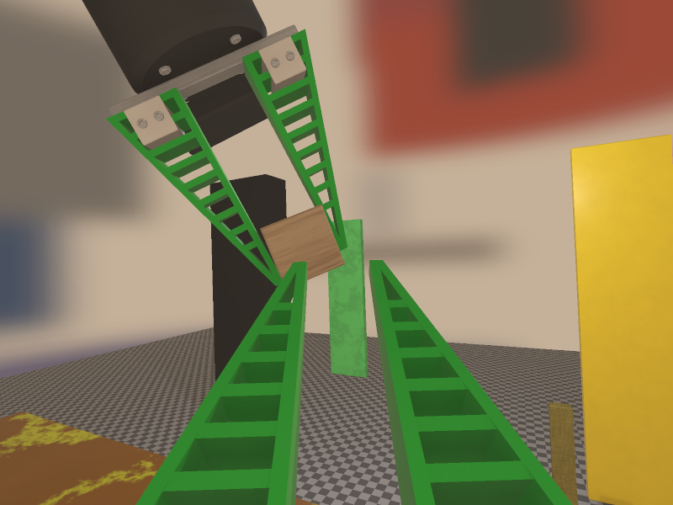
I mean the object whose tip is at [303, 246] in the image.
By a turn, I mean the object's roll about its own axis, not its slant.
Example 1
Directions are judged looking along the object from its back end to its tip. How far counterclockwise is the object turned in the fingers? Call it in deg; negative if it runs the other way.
6
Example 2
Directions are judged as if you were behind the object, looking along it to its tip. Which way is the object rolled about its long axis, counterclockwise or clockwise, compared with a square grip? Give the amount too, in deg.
Counterclockwise, 6°
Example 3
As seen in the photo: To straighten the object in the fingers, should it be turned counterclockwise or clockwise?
Counterclockwise
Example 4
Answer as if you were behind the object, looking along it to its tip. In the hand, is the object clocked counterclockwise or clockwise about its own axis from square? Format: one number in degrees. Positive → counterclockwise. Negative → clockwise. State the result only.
6
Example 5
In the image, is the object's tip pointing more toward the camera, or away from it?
Toward
